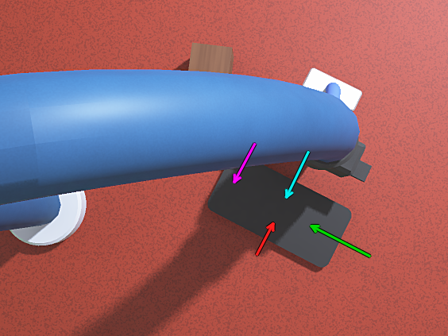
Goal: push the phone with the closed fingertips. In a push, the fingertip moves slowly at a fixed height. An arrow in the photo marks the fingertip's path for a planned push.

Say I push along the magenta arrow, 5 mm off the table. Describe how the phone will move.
It slides, and turns counterclockwise by about 20° (seen from above).
